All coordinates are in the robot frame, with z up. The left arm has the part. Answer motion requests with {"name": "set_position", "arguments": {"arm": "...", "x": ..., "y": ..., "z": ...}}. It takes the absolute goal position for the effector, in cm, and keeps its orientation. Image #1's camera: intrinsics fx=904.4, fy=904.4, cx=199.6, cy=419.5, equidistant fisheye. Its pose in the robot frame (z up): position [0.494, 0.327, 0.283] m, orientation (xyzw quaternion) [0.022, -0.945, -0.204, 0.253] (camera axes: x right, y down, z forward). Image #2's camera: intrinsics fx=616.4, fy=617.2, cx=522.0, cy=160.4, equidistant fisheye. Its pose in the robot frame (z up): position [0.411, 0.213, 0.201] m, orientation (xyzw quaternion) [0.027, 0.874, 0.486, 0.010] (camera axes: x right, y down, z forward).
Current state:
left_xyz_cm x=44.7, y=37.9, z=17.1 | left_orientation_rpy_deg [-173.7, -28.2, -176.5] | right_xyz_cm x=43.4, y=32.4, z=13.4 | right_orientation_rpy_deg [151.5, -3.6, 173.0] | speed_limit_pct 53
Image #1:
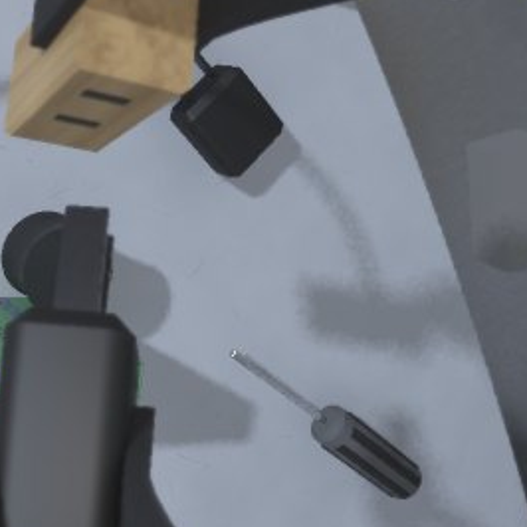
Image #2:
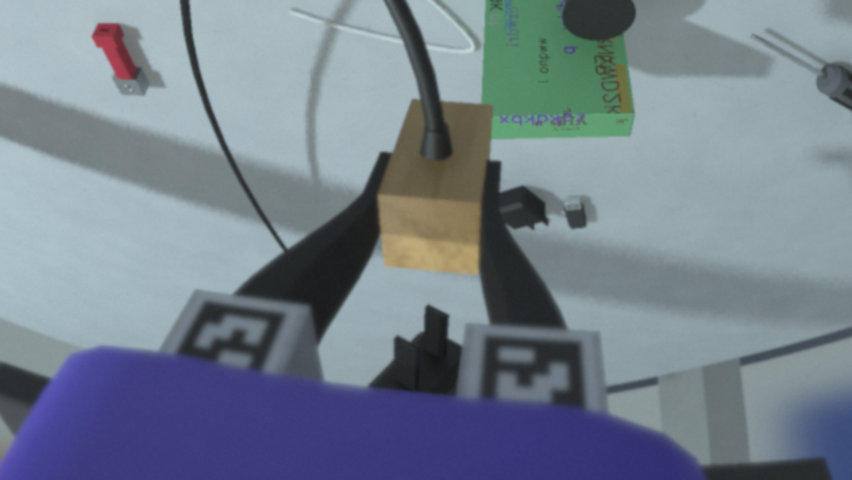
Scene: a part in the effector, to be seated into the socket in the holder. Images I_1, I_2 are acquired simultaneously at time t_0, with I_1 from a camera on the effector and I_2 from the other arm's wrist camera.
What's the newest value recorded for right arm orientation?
[151.5, -3.6, 173.0]
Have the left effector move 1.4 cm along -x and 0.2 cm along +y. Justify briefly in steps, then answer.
Now at x=44.7, y=37.9, z=17.1
Move by x=-1.4, y=0.2, z=0.0
x: 44.7 - 1.4 = 43.3
y: 37.9 + 0.2 = 38.1
z: 17.1 + 0.0 = 17.1
Answer: {"name": "set_position", "arguments": {"arm": "left", "x": 43.3, "y": 38.1, "z": 17.1}}
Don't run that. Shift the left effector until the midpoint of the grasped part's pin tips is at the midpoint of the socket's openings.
{"name": "set_position", "arguments": {"arm": "left", "x": 44.2, "y": 36.4, "z": 15.2}}
